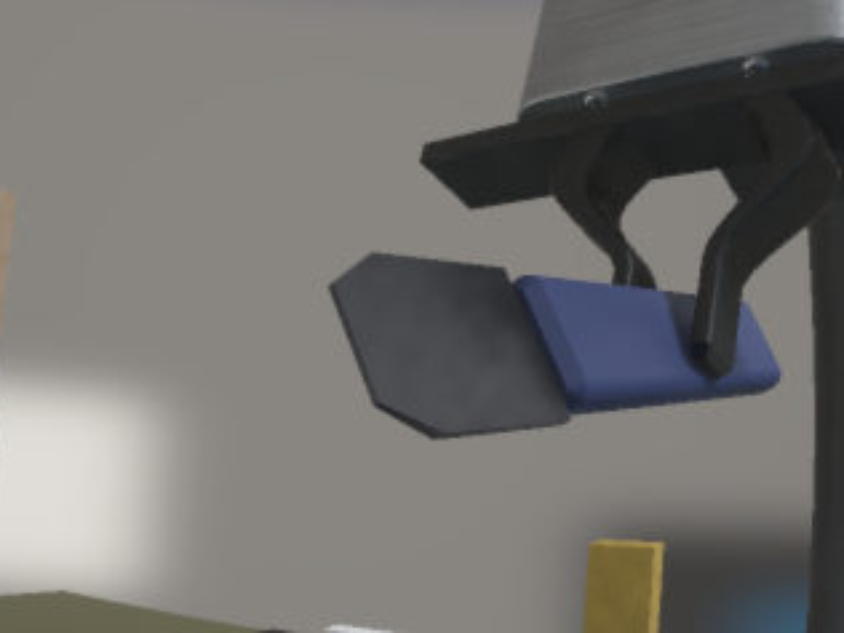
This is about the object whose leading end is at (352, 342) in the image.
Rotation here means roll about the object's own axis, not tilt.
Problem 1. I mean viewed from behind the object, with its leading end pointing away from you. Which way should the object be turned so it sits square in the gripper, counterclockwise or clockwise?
counterclockwise
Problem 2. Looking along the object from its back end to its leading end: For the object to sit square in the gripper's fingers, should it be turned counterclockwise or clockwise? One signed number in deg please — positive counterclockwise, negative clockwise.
+25
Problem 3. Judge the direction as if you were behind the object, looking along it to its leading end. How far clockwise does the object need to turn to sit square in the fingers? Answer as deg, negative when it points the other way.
-25
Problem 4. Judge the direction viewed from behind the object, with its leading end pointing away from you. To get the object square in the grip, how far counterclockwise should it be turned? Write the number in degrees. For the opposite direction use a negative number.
+25
